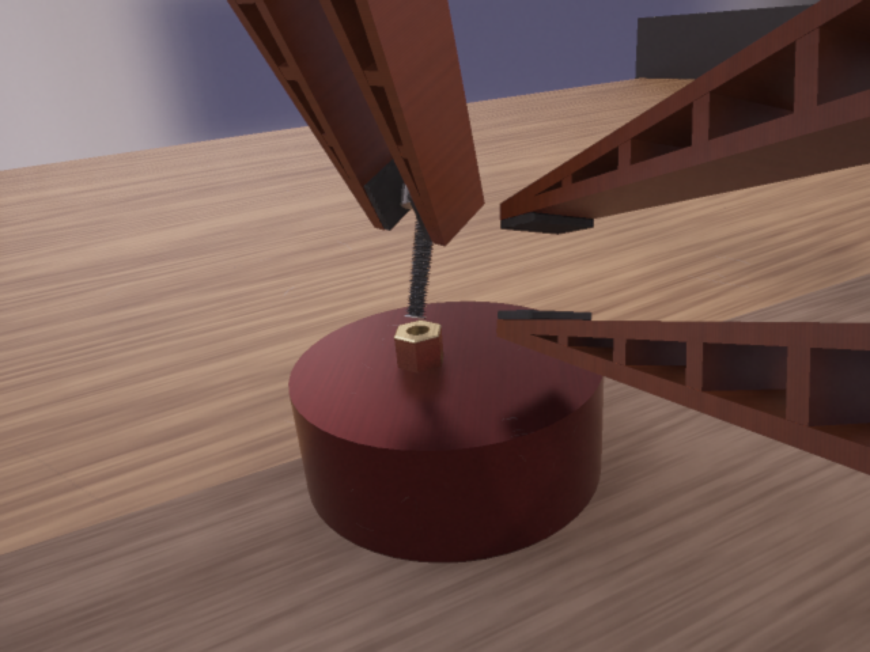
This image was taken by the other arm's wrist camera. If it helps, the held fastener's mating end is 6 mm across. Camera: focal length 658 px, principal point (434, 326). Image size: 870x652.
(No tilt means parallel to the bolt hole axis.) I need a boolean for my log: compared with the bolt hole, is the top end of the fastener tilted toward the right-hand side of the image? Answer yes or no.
yes
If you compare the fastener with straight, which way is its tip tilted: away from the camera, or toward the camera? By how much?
Toward the camera, 23 degrees
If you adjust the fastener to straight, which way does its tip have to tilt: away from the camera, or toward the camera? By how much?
Away from the camera, 23 degrees
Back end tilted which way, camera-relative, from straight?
Away from the camera.
